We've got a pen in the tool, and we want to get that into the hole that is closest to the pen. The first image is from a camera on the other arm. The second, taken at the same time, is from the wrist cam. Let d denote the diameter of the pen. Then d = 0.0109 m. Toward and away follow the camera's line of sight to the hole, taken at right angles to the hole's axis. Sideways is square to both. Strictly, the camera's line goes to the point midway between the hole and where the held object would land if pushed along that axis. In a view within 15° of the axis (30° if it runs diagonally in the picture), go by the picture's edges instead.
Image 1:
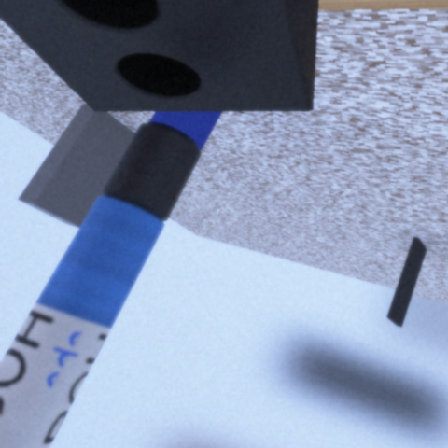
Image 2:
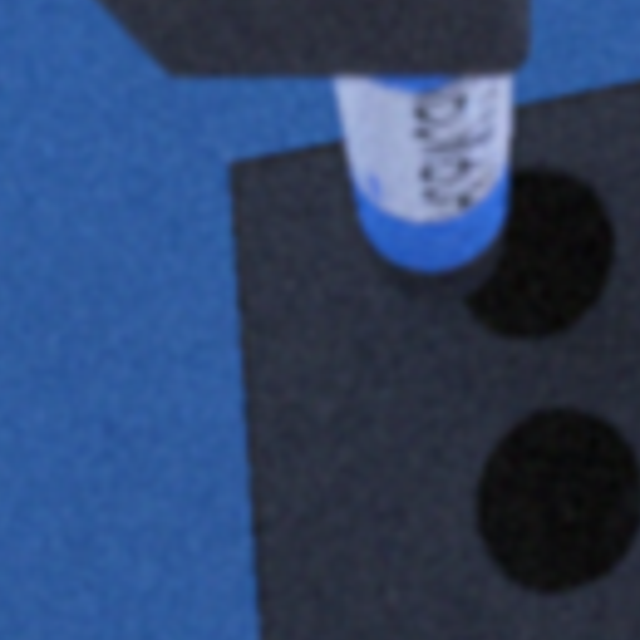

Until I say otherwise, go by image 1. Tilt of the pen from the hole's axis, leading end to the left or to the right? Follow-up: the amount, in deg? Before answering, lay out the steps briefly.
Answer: Leading end at [173, 136]
30 mm back along its center line: [80, 305]
If it were straight, that would be at [143, 316]
The difference has a component of 65.0 px to the left
At about 7.43 px/mm, that's 65.0 / 7.43 = 8.7 mm
Its rear end leans asin(8.7 / 30) = 17° that way, so its leading end points to the right
=> 17 degrees right
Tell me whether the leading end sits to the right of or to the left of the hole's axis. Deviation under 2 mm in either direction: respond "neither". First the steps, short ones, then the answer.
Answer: Leading end at [173, 136], hole at [159, 78]
Gap along the axis ≈ 11.9 mm
Pushed straight in, it lands at [183, 77]
Its miss has a component of 22.9 px to the right
Scale that way ≈ 6.01 px/mm
Offset = 22.9 / 6.01 = 3.8 mm
=> right
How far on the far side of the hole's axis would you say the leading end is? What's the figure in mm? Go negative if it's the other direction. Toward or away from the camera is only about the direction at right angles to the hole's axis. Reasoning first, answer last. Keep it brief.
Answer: Image 1: leading end at [173, 136], hole at [159, 78]
Image 2: leading end at [435, 236], hole at [530, 251]
Let g be the gap along the axis, d the offset away from image 1's camera, and s the offset to the right in image 1
s ≈ 3.8 mm
In image 1 it looks 9.2 mm out along the axis: 0.86 g + 0.51 d - 0.01 s = 9.2
In image 2 it looks 2.7 mm across the axis (down is positive): -0.97 d + 0.24 s = 2.7
Solving: g = 11.8 mm, d = -1.8 mm
=> -1.8
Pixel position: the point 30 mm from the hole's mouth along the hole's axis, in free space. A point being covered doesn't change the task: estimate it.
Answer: [129, 238]
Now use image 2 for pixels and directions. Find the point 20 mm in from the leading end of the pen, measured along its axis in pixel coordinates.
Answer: [431, 180]
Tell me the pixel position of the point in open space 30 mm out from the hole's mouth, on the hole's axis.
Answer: [409, 179]
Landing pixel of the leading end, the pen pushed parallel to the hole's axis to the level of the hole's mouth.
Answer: [481, 262]
